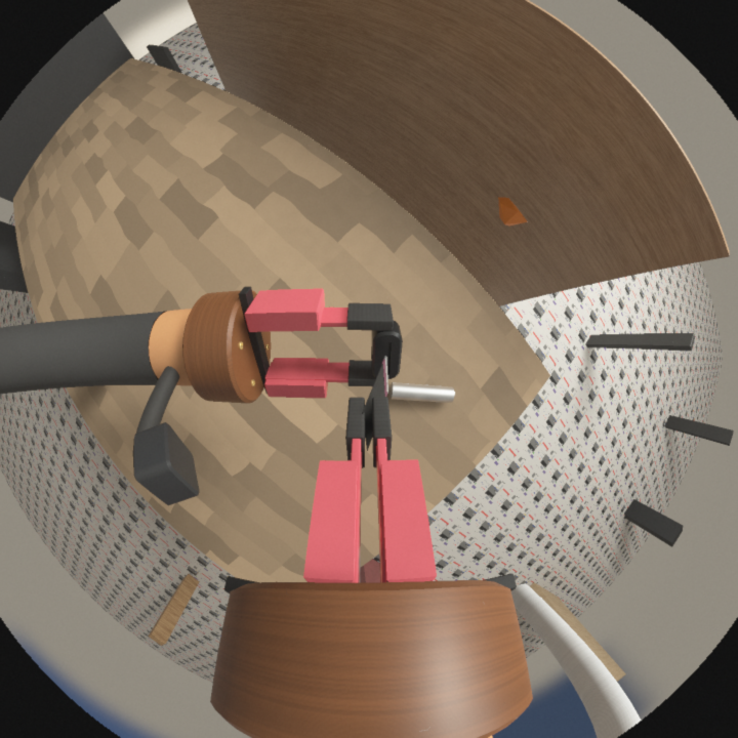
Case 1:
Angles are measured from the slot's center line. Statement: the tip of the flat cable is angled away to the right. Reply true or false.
true

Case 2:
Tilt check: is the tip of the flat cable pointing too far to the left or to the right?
right

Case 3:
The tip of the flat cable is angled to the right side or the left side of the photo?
It is angled to the right side.

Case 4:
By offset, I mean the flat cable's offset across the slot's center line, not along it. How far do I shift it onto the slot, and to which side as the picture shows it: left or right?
2.7 mm to the right

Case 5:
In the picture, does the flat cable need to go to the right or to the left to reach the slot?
It needs to go to the right.

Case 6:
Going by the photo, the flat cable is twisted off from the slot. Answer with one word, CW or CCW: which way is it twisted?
CCW

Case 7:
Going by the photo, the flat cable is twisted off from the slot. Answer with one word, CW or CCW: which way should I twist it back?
CW

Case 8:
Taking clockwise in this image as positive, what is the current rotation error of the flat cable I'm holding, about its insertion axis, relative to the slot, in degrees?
-6°

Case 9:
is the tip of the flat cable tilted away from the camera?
yes

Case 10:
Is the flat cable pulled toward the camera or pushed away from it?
pushed

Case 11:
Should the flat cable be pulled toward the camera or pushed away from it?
pulled

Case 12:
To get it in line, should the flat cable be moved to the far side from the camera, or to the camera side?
To the camera side, 2.1 mm.

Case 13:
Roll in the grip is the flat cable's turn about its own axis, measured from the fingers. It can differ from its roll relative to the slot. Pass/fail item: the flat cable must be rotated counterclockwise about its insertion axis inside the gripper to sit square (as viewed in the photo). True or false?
False
